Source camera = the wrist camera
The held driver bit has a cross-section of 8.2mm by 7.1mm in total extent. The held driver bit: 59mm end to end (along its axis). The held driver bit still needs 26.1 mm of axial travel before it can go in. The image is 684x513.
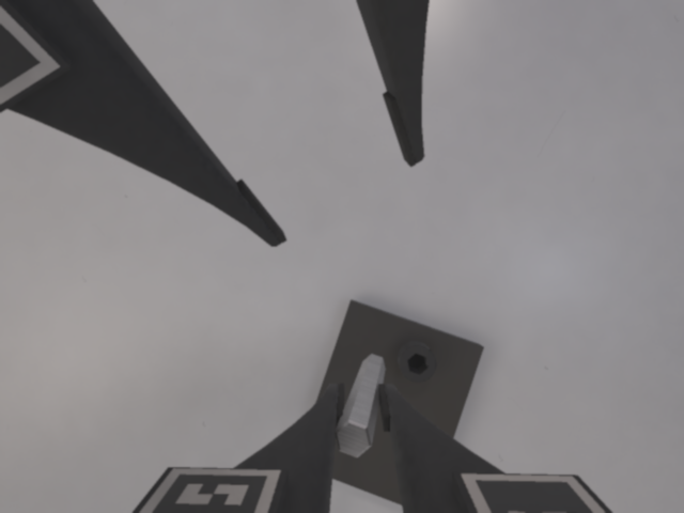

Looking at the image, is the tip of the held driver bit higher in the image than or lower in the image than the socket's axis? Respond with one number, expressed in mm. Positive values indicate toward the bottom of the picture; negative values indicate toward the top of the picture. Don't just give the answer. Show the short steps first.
Tip at (374, 364), socket at (417, 364)
Gap along the axis ≈ 26.1 mm
Pushed straight in, it lands at (373, 350)
Its miss has a component of 13.1 px toward the top of the picture
Scale that way ≈ 2.42 px/mm
Offset = 13.1 / 2.42 = 5.4 mm
=> -5.4

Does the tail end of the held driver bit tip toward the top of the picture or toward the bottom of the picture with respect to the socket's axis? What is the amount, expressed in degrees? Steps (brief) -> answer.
Tip at (374, 364)
50 mm back along its center line: (357, 422)
If it were straight, that would be at (376, 414)
The difference has a component of 8.2 px toward the bottom of the picture
At about 4.36 px/mm, that's 8.2 / 4.36 = 1.9 mm
Its tail end leans asin(1.9 / 50) = 2° that way, so its tip points toward the top of the picture
=> Down, 2°

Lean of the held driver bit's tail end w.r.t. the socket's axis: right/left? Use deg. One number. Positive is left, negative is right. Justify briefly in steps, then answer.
Tip at (374, 364)
50 mm back along its center line: (357, 422)
If it were straight, that would be at (376, 414)
The difference has a component of 18.8 px left
At about 4.31 px/mm, that's 18.8 / 4.31 = 4.4 mm
Its tail end leans asin(4.4 / 50) = 5° that way, so its tip points right
=> 5

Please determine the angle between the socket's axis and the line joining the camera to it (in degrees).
14°
